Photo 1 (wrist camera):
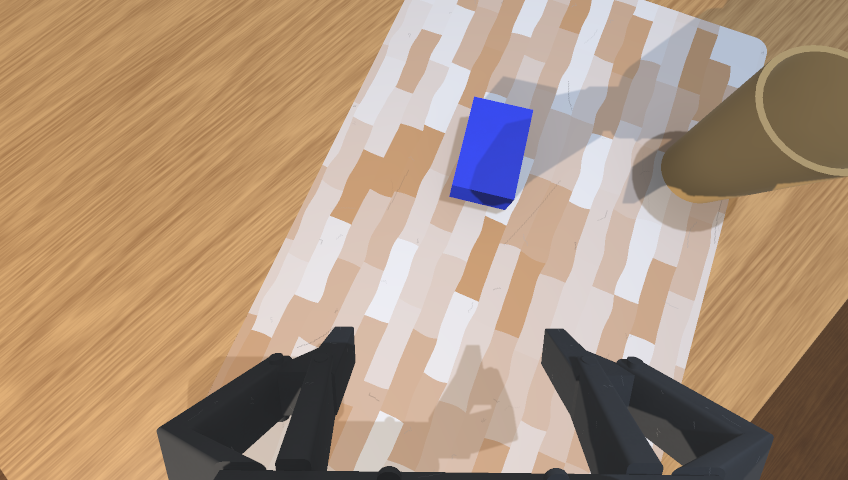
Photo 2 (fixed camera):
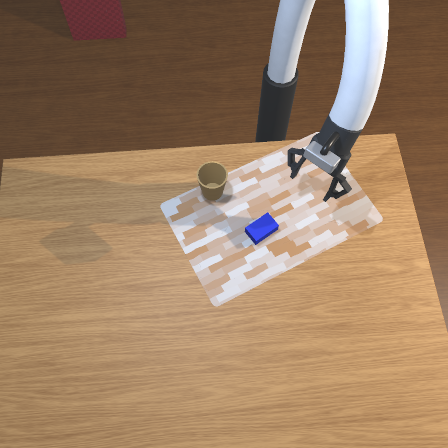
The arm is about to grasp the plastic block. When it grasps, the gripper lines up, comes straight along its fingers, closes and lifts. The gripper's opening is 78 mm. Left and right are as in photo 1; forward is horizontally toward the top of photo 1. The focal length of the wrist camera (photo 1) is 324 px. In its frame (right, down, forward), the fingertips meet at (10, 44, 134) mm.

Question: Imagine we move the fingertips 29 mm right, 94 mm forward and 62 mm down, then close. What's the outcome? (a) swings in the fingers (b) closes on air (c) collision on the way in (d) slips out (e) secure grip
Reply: e

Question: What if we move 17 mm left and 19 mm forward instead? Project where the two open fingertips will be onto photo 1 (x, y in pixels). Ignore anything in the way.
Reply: (316, 297) and (499, 299)

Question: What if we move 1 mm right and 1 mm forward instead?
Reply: (356, 341) and (544, 343)
